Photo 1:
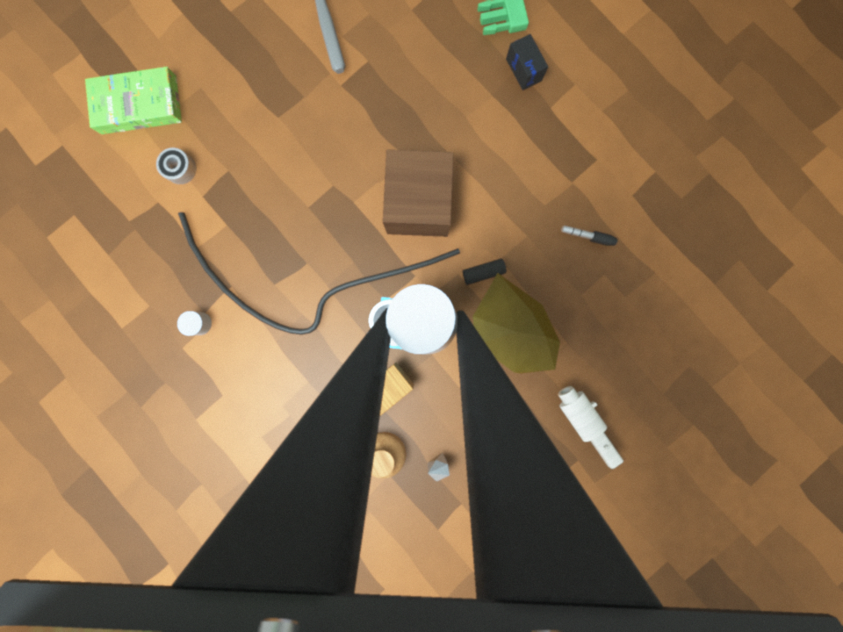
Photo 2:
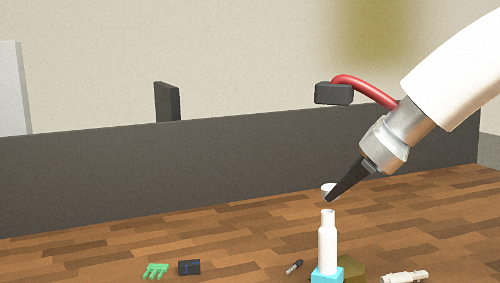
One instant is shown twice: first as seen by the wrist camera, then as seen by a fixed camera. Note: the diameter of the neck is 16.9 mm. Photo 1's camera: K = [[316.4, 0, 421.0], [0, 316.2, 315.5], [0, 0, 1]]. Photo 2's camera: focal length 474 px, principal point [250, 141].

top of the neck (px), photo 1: [389, 320]
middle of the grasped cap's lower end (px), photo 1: [427, 323]
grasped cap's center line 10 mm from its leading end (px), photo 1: [422, 320]
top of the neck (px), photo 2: [327, 211]
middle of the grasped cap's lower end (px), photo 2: [331, 197]
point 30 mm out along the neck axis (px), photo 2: [327, 187]
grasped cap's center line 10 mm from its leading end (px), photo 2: [330, 190]
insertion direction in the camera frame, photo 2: [0.03, 0.98, 0.21]
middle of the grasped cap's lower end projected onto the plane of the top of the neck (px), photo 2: [331, 207]
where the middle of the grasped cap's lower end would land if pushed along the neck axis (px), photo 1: [426, 324]

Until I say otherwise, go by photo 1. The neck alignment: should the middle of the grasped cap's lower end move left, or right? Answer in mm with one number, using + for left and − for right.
15

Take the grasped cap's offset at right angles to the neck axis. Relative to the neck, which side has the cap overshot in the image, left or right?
Right

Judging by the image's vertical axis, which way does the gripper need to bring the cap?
Up

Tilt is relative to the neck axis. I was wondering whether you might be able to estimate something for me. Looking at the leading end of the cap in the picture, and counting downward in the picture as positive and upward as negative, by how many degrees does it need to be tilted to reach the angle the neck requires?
-5°

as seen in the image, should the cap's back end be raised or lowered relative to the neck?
it should be lowered.

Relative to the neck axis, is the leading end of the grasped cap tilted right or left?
right

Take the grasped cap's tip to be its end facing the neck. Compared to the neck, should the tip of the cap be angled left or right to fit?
Left.
